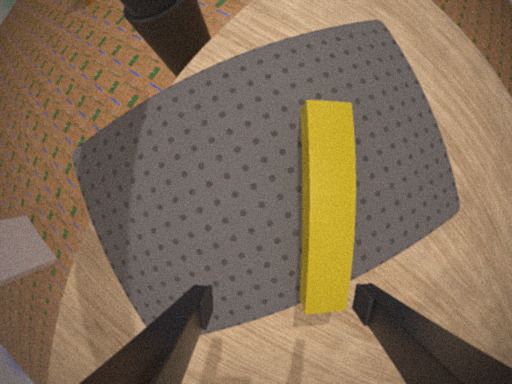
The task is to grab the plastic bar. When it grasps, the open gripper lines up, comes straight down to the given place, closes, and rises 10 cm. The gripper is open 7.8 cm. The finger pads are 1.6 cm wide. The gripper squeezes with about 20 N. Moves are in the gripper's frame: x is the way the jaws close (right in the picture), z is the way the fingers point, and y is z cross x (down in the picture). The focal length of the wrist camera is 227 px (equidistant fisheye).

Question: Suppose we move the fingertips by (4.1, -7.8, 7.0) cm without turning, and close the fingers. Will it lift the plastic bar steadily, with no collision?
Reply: Yes.

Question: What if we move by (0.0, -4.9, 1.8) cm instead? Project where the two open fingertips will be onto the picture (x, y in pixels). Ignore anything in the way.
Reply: (217, 204) and (351, 205)

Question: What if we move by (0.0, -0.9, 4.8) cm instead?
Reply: (225, 254) and (331, 254)
